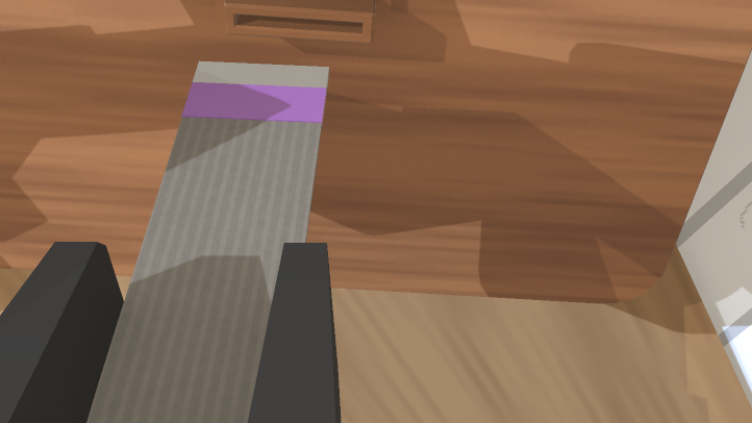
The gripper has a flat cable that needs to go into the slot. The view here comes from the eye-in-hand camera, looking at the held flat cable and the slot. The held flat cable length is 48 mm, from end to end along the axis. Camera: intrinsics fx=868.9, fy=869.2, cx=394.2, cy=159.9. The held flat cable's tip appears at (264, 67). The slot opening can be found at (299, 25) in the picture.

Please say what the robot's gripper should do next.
Swing the flat cable's tail end 4° toward the viewer, pivoting on its tip. Shift the flat cable 0.003 m to the right and 0.001 m toward the viewer. Then push it straight in.
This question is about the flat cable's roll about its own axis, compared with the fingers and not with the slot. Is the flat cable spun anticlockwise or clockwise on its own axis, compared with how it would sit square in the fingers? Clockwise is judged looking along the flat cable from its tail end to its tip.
clockwise
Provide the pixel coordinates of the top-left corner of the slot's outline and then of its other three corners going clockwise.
(235, 15), (362, 24), (362, 34), (235, 26)
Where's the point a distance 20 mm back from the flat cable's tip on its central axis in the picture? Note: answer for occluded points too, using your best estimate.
(237, 185)
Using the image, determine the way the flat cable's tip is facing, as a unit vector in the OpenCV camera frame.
[0.03, -0.69, 0.72]
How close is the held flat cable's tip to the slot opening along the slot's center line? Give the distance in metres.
0.009 m
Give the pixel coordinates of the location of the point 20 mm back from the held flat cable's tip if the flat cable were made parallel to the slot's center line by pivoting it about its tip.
(238, 175)
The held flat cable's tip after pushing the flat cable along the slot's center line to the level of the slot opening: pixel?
(273, 26)
